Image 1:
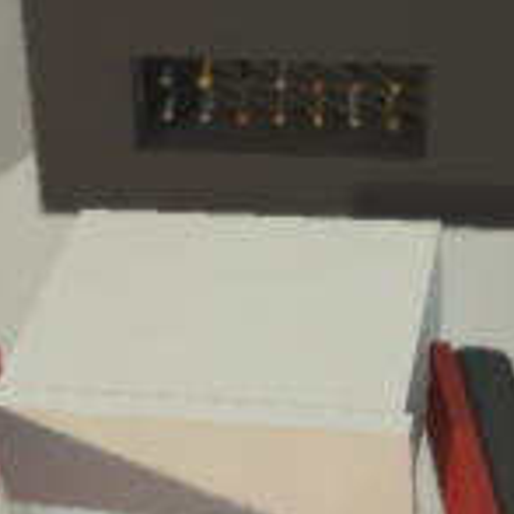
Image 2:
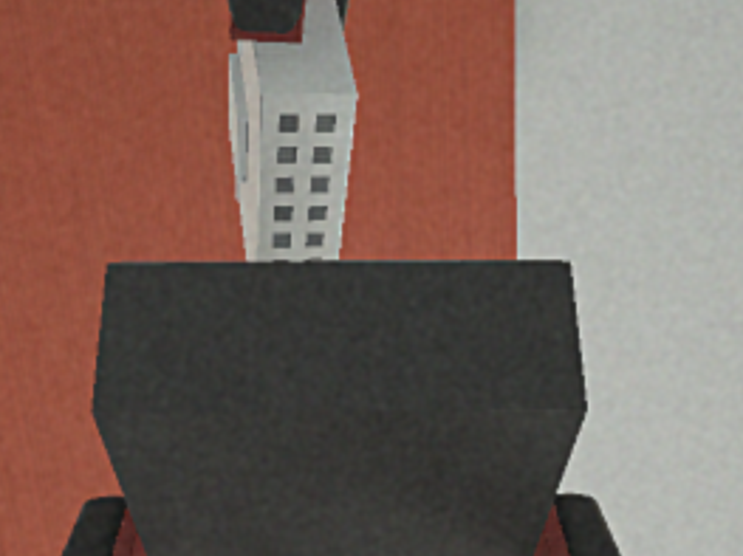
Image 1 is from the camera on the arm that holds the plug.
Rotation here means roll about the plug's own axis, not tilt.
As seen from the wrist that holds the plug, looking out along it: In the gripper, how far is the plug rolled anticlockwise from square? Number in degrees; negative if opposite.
7

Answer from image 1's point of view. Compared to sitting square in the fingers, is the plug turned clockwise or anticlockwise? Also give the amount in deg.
Anticlockwise, 7 deg
